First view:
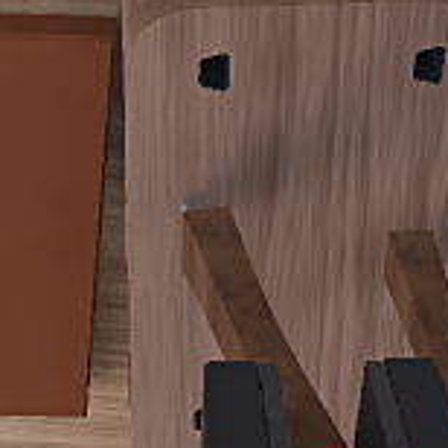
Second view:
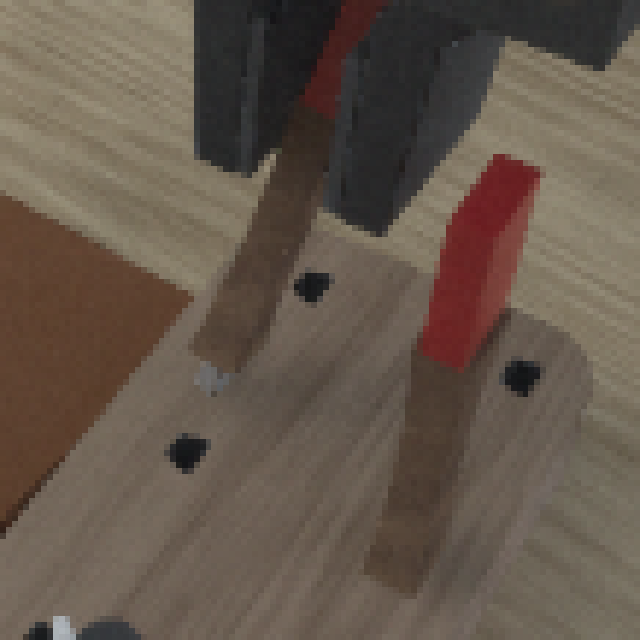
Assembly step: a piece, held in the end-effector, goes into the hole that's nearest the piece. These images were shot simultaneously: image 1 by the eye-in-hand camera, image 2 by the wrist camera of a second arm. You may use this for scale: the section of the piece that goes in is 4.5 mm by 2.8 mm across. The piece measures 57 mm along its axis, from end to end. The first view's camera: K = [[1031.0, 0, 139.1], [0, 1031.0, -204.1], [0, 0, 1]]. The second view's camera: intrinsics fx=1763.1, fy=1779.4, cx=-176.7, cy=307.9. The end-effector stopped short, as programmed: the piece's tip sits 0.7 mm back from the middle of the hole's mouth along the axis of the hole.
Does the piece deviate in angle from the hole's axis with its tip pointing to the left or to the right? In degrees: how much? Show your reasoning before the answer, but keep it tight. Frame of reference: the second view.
Tip at (210, 382)
30 mm back along its center line: (301, 179)
If it were straight, that would be at (230, 185)
The difference has a component of 71.2 px to the right
At about 10.41 px/mm, that's 71.2 / 10.41 = 6.8 mm
Its rear end leans asin(6.8 / 30) = 13° that way, so its tip points to the left
Final answer: Left, 13°
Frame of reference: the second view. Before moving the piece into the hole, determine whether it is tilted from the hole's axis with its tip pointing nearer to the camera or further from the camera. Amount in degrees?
Nearer, 5°
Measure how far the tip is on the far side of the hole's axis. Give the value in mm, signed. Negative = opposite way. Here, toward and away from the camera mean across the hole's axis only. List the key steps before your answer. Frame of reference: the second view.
The second view: tip at (210, 382), hole at (186, 451)
The first view: tip at (193, 208), hole at (210, 260)
Let g be the gap along the axis, d the offset away from the second view's camera, and s the offset to the right in the second view
s ≈ 1.9 mm
In the second view it looks 7.8 mm out along the axis: 0.61 g + 0.79 d - 0.01 s = 7.8
In the first view it looks -6.0 mm out along the axis: 0.73 g - 0.65 d - 0.22 s = -6.0
Solving: g = 0.7 mm, d = 9.4 mm
Final answer: 9.4
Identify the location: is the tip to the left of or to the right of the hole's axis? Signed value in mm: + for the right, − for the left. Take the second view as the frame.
1.9
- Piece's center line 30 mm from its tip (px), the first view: (274, 395)
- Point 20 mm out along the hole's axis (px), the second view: (197, 327)
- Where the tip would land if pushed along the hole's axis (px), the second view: (210, 386)
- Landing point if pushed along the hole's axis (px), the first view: (192, 204)
